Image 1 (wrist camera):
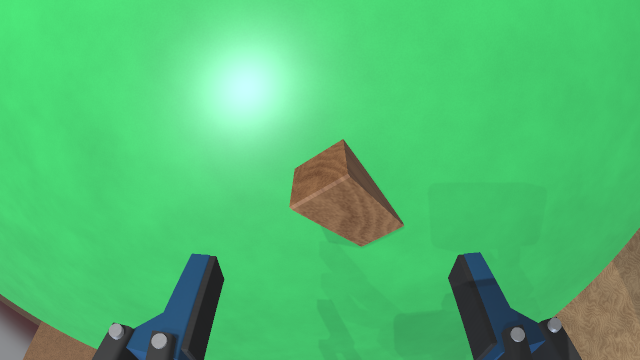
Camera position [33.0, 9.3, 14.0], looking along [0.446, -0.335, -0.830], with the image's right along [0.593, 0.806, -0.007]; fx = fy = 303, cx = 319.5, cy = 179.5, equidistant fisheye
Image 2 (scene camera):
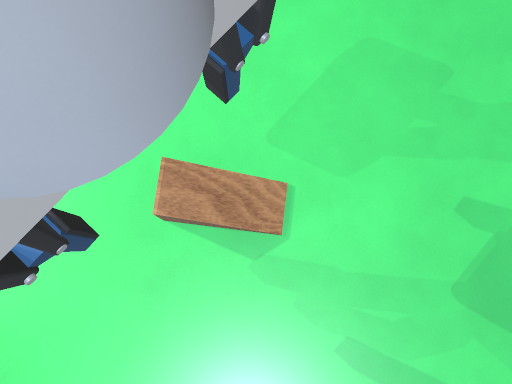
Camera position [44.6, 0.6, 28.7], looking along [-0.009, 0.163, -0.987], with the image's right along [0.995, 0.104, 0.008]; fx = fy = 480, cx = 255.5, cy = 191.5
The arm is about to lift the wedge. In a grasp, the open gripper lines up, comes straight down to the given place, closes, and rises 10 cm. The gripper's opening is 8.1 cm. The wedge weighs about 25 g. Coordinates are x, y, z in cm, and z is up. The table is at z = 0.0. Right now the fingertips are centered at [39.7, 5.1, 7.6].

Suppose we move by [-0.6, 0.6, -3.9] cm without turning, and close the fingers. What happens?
The fingers miss it, and close on air.
